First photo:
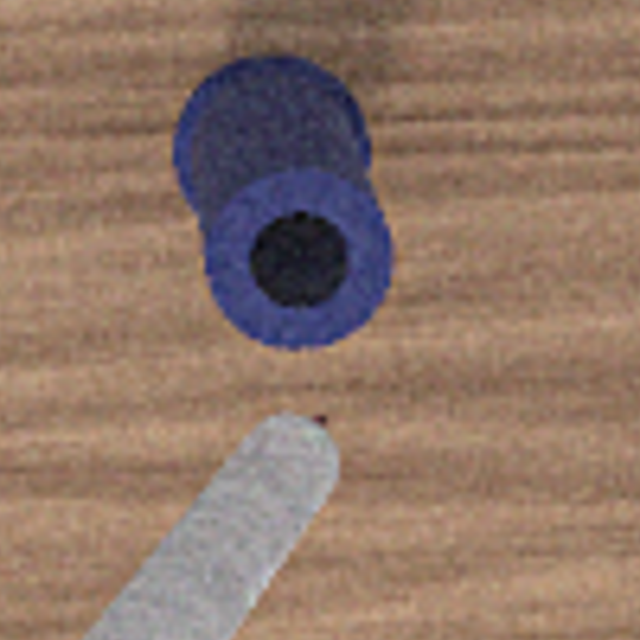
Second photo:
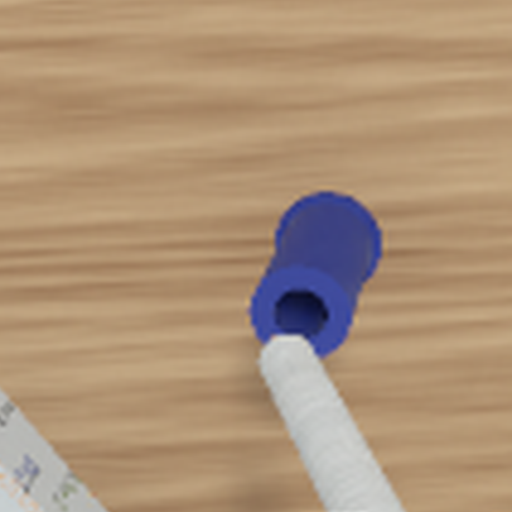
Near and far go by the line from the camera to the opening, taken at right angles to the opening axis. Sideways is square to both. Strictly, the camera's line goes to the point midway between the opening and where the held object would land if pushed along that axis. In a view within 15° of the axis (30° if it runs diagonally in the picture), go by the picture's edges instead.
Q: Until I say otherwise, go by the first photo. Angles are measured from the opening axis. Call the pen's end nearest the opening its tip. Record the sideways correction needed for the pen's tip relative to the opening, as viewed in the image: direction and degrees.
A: Left, 18°
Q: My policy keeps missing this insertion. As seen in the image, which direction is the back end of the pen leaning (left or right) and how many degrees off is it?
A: Left, 18 degrees
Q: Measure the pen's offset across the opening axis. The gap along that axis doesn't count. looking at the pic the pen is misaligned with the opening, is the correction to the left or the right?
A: to the right
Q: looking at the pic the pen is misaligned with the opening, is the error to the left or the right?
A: to the left
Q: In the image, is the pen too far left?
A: Yes
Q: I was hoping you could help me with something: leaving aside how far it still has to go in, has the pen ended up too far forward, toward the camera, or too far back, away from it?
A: back
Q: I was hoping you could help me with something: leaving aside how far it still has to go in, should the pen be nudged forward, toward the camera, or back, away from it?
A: forward
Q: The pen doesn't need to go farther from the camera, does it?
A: No, it doesn't.
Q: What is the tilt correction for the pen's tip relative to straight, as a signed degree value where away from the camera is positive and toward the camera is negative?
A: -5°
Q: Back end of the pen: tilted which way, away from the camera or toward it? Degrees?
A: Toward the camera, 5°
